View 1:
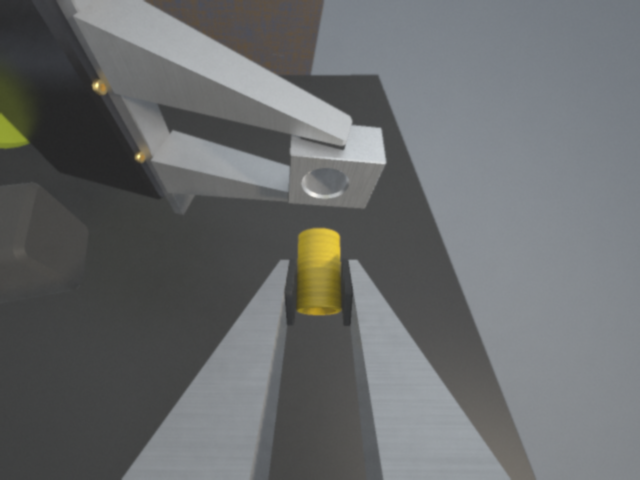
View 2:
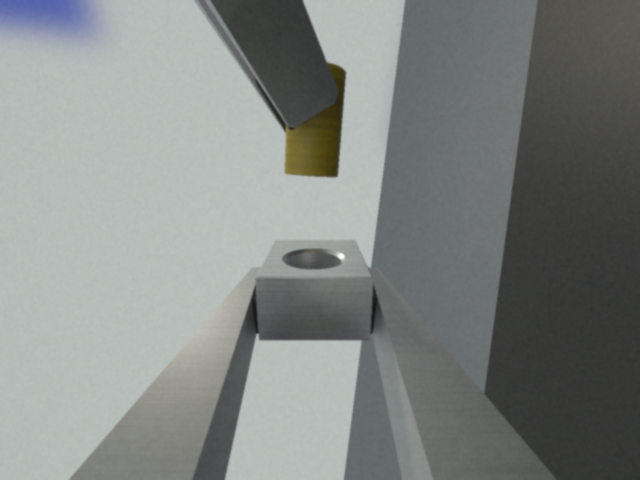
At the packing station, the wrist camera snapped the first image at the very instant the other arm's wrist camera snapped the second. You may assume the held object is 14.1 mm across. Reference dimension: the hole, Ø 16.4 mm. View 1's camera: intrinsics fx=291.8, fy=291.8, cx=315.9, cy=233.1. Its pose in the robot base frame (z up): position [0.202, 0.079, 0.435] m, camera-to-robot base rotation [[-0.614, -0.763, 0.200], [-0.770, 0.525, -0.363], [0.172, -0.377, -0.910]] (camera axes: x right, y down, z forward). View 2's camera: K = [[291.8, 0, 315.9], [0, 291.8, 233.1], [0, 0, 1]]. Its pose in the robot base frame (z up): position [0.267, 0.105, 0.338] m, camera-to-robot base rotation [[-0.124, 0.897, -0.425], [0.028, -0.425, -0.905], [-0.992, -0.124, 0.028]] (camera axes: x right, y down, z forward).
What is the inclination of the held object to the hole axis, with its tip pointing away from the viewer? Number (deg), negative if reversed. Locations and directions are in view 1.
-4
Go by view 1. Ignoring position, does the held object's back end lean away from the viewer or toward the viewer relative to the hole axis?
Away
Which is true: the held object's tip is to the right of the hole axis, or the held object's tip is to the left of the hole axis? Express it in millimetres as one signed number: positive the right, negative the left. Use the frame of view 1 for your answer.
-2.4
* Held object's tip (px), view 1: (318, 237)
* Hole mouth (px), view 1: (325, 184)
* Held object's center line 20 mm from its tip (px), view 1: (318, 295)
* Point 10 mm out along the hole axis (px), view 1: (325, 205)
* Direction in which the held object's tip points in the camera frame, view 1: [0.00, -0.90, 0.43]
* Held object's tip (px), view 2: (311, 175)
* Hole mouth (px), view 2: (313, 257)
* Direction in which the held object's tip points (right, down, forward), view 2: [-0.06, 0.97, 0.24]
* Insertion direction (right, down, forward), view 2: [0.00, 0.97, 0.25]
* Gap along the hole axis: 23.8 mm
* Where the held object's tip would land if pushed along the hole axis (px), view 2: (311, 260)
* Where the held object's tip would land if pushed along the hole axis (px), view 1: (319, 182)
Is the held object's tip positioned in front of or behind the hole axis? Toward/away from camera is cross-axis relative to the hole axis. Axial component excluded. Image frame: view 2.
In front
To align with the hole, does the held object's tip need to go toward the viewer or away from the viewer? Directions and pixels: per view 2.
Away
